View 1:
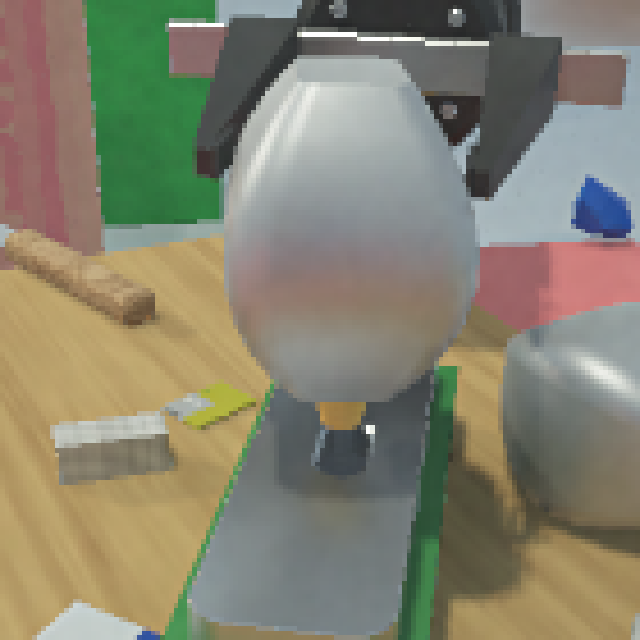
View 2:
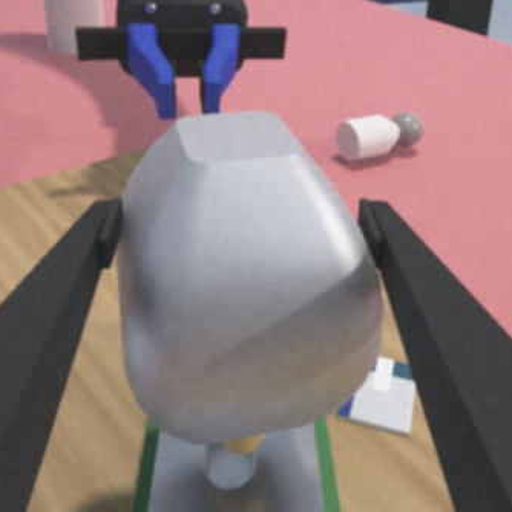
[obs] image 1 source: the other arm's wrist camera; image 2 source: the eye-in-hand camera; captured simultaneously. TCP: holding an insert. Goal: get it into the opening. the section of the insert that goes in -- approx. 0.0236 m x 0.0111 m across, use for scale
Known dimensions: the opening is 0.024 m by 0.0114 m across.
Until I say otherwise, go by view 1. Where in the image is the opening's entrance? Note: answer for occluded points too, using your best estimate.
[344, 447]
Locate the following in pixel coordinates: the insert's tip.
[338, 409]
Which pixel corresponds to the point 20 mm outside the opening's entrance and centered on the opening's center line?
[347, 373]
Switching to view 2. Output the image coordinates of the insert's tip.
[236, 421]
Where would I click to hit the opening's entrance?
[229, 443]
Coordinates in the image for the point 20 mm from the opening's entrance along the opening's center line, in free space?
[229, 385]
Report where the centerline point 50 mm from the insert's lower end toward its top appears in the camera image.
[236, 252]
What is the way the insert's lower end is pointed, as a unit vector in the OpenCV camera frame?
[0.00, 0.92, 0.40]
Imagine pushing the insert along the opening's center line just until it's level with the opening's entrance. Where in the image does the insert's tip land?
[236, 448]
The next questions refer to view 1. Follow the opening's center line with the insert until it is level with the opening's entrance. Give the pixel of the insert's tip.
[337, 443]
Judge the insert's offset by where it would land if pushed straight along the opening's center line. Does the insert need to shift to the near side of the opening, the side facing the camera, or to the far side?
near
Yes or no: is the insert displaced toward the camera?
No
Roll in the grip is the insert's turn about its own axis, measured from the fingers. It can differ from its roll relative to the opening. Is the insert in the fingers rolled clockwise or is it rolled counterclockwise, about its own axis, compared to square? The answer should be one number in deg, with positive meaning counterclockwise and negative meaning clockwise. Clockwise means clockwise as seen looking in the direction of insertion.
12
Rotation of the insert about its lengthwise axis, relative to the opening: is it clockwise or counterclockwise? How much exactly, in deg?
counterclockwise, 12 deg
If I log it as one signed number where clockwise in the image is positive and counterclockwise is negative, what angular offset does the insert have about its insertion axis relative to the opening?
-12°
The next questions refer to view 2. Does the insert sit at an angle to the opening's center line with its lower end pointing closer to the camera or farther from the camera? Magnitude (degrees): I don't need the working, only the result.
0 deg
